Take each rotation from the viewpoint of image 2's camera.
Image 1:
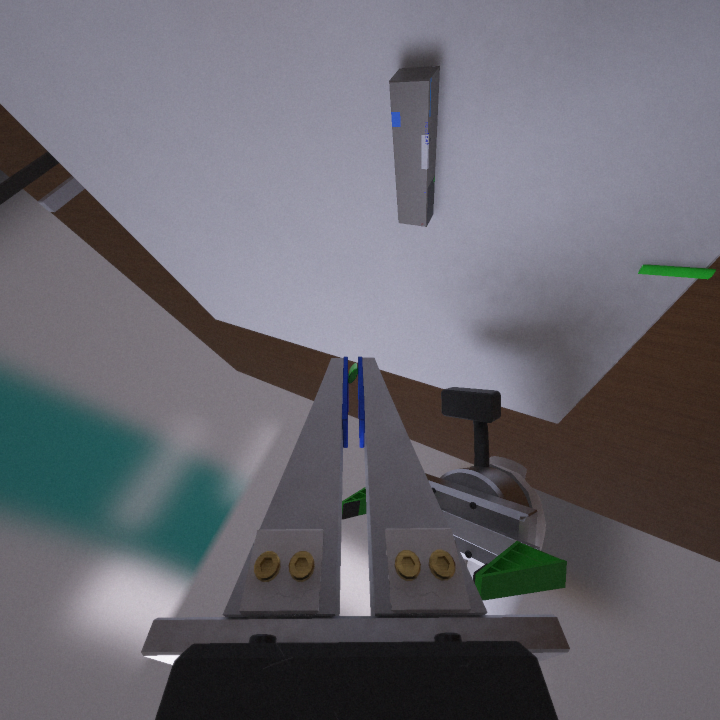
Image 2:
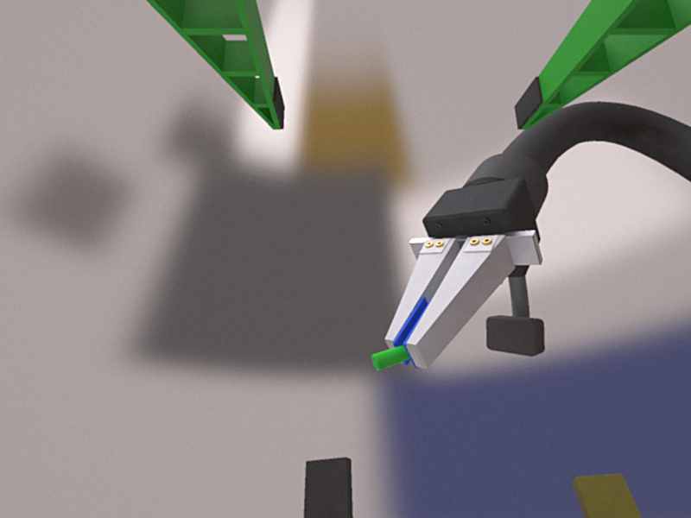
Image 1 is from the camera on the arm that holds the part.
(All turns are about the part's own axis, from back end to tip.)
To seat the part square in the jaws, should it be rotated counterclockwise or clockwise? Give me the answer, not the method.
clockwise

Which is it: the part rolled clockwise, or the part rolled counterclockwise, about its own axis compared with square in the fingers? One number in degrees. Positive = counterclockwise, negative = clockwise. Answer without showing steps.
29
